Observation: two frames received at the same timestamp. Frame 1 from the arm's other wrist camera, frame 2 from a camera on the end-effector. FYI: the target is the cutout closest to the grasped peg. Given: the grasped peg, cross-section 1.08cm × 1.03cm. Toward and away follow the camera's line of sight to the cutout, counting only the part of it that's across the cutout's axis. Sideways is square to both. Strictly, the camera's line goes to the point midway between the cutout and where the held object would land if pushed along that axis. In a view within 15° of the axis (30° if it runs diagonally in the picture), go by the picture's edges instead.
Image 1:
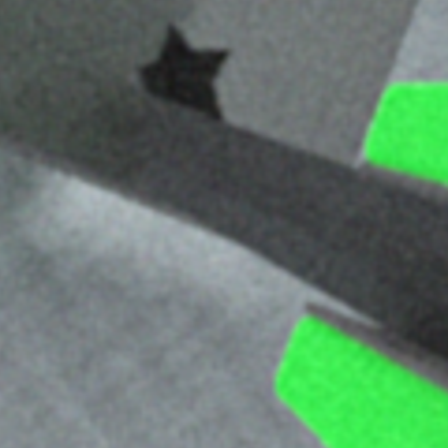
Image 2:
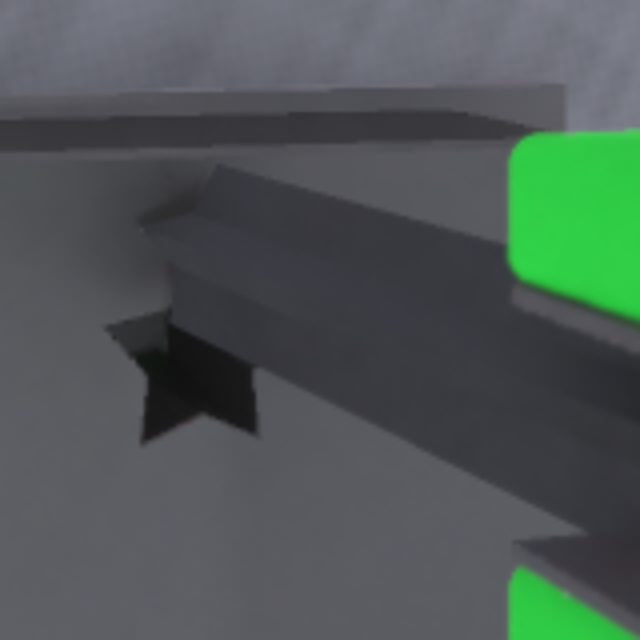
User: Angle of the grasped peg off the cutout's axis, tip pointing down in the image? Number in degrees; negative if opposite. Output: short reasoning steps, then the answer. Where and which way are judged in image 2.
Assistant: Tip at x=217, y=249
50 mm back along its center line: x=581, y=389
If it were straight, that would be at x=575, y=414
The difference has a component of 24.2 px up in the image
At about 22.03 px/mm, that's 24.2 / 22.03 = 1.1 mm
Its tail end leans asin(1.1 / 50) = 1° that way, so its tip points down in the image
=> +1

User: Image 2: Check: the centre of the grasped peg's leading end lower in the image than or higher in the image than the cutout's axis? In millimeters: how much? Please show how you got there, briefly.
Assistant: Tip at x=217, y=249, cutout at x=202, y=355
Gap along the axis ≈ 3.0 mm
Pushed straight in, it lands at x=203, y=243
Its miss has a component of 99.7 px up in the image
Scale that way ≈ 15.03 px/mm
Offset = 99.7 / 15.03 = 6.6 mm
=> Higher, 6.6 mm
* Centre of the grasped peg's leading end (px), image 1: x=166, y=145
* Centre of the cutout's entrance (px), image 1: x=182, y=81
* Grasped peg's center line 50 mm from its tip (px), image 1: x=373, y=239
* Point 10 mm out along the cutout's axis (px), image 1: x=214, y=89
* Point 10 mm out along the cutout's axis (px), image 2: x=253, y=386
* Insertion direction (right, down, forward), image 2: [-0.33, 0.00, 0.95]
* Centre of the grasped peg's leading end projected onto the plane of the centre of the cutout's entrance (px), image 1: x=157, y=142

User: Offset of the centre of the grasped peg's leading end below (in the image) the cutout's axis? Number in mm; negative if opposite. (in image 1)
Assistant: +7.5

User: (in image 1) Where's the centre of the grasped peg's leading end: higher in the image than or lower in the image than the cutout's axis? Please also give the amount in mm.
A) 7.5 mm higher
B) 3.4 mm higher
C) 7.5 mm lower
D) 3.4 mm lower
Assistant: C
